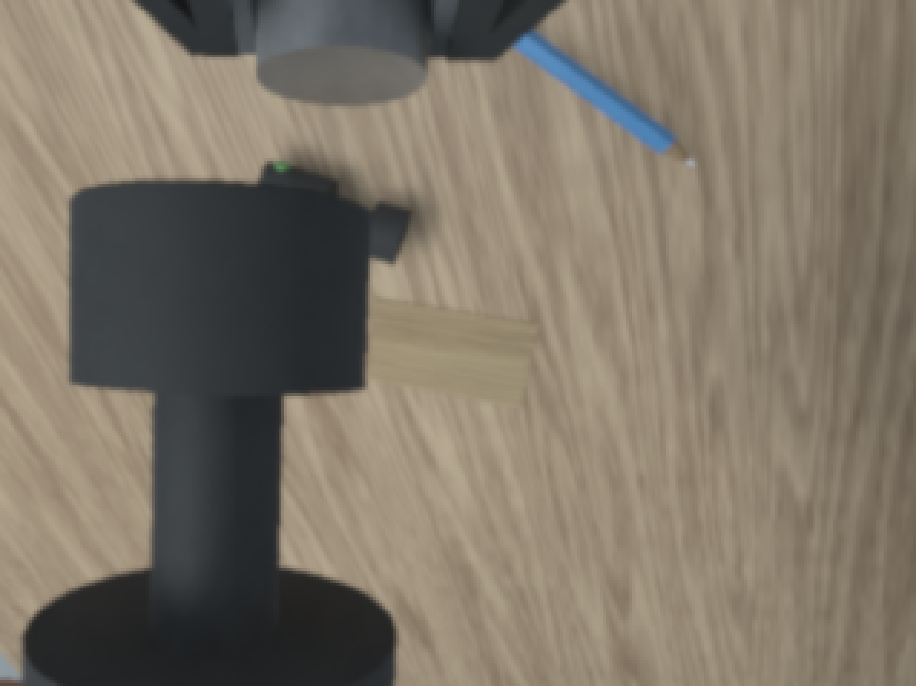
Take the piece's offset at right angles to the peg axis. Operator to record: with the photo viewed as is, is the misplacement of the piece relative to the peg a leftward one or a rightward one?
Leftward
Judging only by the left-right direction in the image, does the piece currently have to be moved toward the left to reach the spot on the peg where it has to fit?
No
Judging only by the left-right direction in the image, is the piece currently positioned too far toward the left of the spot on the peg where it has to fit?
Yes
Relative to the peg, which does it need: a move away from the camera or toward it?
toward
